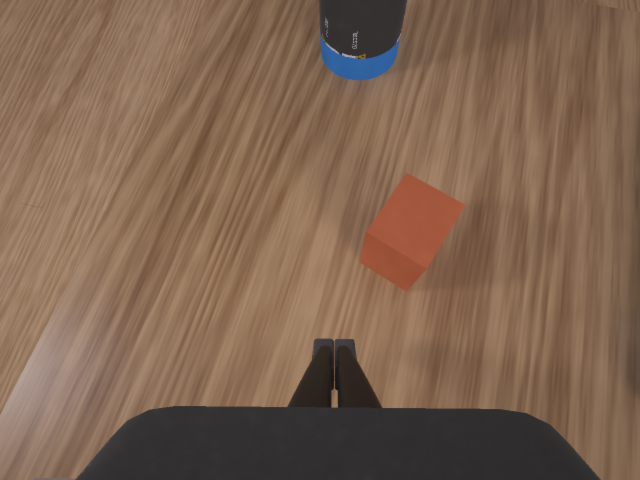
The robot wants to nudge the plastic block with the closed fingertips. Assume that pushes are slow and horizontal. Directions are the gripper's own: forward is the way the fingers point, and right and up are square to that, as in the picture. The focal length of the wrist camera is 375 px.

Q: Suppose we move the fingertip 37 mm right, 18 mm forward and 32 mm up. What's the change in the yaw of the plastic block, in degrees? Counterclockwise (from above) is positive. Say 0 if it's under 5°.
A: 39

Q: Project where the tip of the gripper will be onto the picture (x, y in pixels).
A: [430, 248]

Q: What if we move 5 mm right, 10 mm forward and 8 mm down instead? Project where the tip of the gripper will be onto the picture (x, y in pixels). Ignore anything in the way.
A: [348, 356]

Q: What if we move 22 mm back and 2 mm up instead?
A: [334, 377]

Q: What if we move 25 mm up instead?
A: [333, 279]

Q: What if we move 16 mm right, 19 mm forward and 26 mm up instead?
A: [373, 263]
